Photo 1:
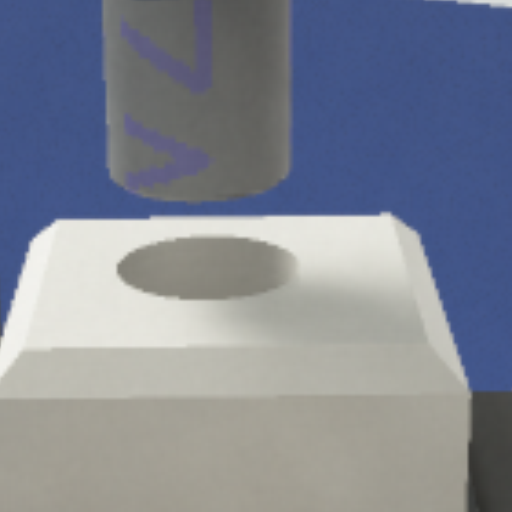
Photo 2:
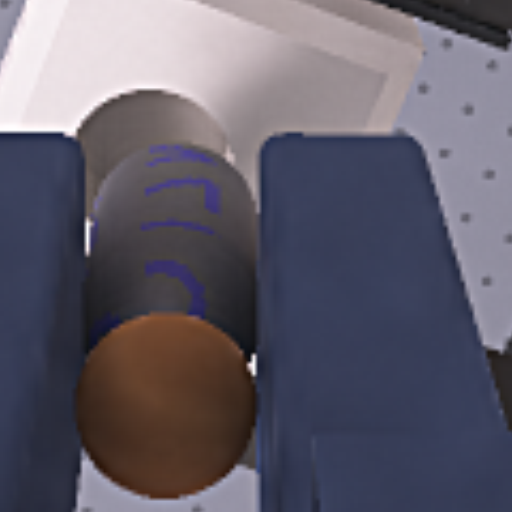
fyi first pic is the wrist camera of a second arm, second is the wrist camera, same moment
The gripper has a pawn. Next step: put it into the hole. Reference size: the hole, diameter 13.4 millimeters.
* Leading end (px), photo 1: [199, 175]
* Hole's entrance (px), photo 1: [208, 266]
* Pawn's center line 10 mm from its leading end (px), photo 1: [196, 33]
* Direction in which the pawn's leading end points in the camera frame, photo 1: [0.02, 0.93, 0.37]
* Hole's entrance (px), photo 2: [149, 169]
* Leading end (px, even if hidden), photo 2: [175, 218]
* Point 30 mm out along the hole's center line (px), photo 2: [136, 317]
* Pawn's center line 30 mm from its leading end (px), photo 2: [167, 385]
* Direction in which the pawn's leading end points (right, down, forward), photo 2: [-0.03, -0.23, 0.97]
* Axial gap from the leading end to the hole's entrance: 7.6 mm
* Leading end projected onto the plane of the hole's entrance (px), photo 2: [176, 185]
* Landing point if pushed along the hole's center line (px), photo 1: [201, 278]
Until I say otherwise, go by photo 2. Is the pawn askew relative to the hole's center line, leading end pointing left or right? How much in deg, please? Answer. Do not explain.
0.0°
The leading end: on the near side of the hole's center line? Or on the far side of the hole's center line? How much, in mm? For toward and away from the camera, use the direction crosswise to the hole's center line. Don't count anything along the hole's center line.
Far side, 1.2 mm
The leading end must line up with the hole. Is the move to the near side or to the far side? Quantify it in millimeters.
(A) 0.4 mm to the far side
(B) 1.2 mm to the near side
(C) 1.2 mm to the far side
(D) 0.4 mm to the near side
B
